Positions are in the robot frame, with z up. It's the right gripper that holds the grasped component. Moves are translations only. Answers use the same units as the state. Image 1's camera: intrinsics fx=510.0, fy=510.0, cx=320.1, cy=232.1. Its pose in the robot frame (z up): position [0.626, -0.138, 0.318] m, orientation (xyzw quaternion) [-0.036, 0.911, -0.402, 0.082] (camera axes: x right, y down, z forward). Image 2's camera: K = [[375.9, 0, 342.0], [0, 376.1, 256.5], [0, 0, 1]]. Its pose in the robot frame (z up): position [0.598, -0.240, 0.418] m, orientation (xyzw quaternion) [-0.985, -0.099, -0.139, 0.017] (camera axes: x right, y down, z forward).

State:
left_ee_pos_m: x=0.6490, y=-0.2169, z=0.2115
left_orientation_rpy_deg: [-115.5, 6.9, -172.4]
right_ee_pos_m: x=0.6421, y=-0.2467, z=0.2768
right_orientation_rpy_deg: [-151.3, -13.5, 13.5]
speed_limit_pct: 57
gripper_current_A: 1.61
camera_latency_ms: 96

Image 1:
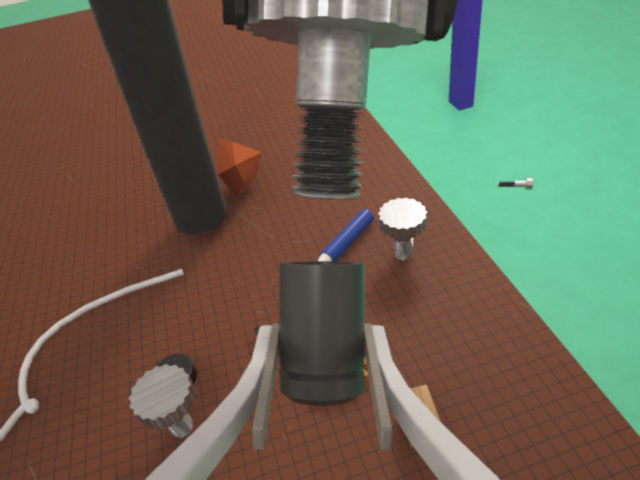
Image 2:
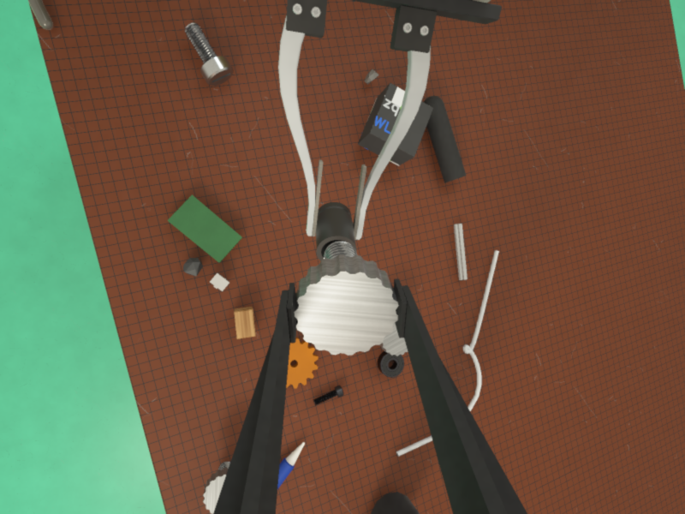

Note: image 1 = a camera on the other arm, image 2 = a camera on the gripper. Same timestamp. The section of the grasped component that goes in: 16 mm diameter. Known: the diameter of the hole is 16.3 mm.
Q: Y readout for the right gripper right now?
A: -0.2467

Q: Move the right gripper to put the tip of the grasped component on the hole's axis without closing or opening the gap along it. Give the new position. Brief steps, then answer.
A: Now at x=0.6421, y=-0.2467, z=0.2768
Move by x=0.0030, y=-0.0083, z=-0.0077
x: 0.6421 + 0.0030 = 0.6451
y: -0.2467 - 0.0083 = -0.2550
z: 0.2768 - 0.0077 = 0.2691
Final answer: x=0.6451, y=-0.2550, z=0.2691
